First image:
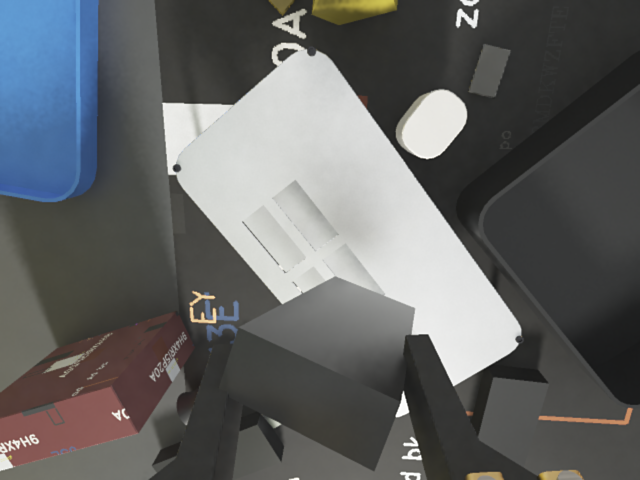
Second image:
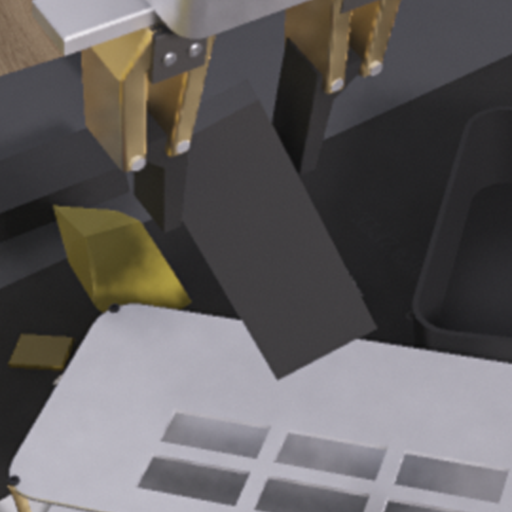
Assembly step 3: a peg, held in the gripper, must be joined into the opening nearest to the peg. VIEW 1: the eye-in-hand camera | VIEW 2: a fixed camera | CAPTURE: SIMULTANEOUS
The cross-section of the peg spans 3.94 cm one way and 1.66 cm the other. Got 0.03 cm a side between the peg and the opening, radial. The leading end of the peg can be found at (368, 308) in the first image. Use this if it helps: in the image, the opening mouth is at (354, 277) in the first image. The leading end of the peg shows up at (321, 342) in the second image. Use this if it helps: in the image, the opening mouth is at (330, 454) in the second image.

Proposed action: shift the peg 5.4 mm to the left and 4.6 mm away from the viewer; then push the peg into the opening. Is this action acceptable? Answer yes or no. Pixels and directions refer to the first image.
No. Tilt the peg's back end 10 degrees to the right and 16 degrees away from the viewer, pivoting on its leading end. Twist it 35 degrees clockwise, as seen from its back end. Then make that move, and slide it straight in.
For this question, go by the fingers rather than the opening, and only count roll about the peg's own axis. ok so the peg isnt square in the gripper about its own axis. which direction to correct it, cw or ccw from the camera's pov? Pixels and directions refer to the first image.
ccw
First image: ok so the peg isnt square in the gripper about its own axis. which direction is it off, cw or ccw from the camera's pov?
cw
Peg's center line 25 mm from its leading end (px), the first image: (359, 320)
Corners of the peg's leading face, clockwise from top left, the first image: (335, 276), (415, 307), (402, 341), (323, 308)
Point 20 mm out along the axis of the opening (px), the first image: (355, 290)
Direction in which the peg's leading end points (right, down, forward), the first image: [0.26, -0.03, 0.96]
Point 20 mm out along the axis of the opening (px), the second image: (326, 418)
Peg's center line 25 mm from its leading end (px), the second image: (292, 290)
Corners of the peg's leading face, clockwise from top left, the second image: (266, 355), (364, 304), (377, 328), (277, 381)
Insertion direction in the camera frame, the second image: [0.07, 0.69, 0.72]
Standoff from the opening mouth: 51.7 mm
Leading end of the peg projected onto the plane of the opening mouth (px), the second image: (333, 440)
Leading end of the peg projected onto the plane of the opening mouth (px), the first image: (362, 269)
